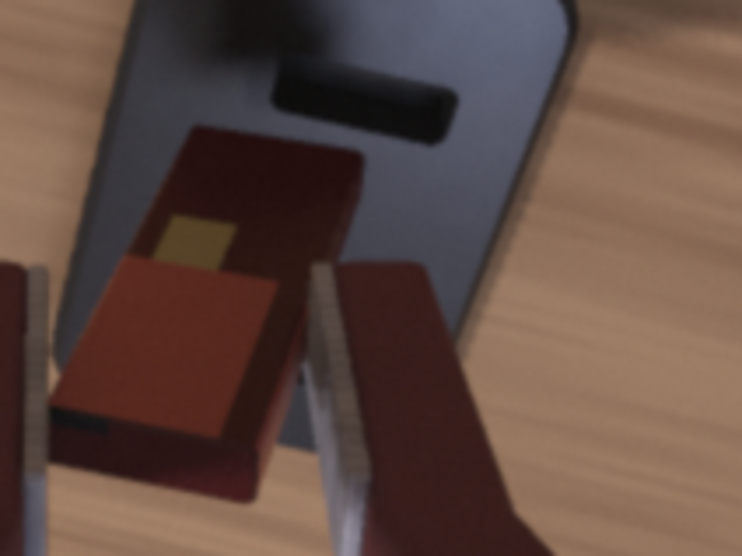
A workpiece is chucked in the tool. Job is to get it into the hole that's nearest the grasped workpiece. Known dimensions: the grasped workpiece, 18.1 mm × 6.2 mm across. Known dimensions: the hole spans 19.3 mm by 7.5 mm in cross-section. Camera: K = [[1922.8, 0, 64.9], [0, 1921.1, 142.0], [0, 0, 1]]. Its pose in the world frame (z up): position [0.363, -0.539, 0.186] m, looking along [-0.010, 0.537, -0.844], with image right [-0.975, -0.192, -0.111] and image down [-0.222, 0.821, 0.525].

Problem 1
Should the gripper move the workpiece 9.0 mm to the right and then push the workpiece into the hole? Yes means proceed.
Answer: No. Swing the workpiece's rear end 10.9° to the right and 3.0° further from the camera, pivoting on its leading end. Turn it 11.1° clockwise, as seen from its rear end. Then make that move, and push it straight in.

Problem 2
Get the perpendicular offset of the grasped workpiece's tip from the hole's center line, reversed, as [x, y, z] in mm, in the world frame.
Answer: [-8.7, -2.5, 0.0]

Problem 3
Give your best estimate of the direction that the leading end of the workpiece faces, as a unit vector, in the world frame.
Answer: [-0.20, 0.00, -0.98]

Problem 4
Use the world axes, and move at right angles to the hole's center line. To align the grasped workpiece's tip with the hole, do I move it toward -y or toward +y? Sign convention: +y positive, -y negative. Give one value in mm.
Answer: -2.5

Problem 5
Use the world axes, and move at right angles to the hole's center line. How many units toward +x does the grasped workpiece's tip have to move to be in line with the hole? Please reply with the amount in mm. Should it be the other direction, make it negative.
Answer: -8.7

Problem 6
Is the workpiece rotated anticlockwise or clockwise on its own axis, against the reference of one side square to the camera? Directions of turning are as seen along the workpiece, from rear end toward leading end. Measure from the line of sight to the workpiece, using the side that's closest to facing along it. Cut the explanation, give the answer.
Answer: Anticlockwise
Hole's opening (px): [364, 100]
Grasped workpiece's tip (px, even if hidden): [276, 160]
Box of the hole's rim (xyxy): [271, 55, 458, 144]
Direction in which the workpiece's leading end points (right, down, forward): [0.30, -0.47, 0.83]
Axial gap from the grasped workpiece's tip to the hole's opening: 11.8 mm
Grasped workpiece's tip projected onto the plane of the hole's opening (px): [278, 101]
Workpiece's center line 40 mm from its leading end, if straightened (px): [267, 415]
